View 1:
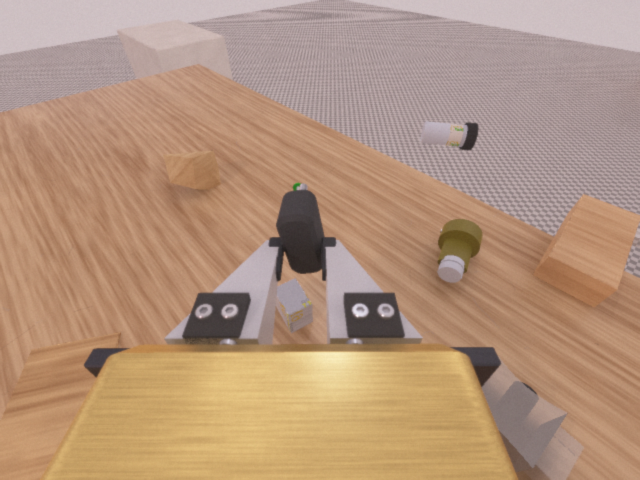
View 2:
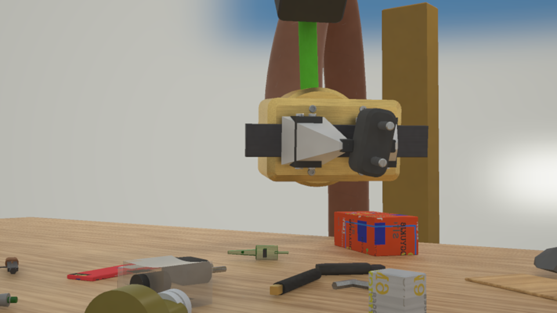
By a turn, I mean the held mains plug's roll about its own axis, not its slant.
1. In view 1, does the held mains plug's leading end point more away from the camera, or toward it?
away
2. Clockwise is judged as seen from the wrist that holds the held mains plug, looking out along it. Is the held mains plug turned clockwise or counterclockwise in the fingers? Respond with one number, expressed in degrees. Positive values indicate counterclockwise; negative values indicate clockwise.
+10.3
